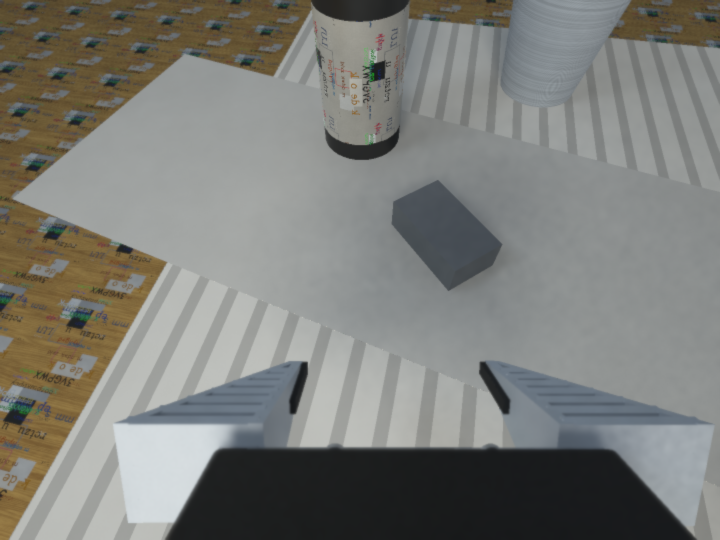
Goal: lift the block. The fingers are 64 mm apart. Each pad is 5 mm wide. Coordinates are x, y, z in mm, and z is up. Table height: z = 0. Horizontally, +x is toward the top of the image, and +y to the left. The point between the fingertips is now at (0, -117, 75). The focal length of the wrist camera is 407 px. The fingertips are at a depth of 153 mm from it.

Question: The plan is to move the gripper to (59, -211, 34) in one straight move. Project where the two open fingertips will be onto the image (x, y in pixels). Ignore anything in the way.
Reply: (499, 284) and (620, 284)

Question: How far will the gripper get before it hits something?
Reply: All the way

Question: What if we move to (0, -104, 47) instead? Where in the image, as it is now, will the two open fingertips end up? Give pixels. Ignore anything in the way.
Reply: (286, 388) and (434, 389)

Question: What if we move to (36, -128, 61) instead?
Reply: (342, 299) and (484, 299)
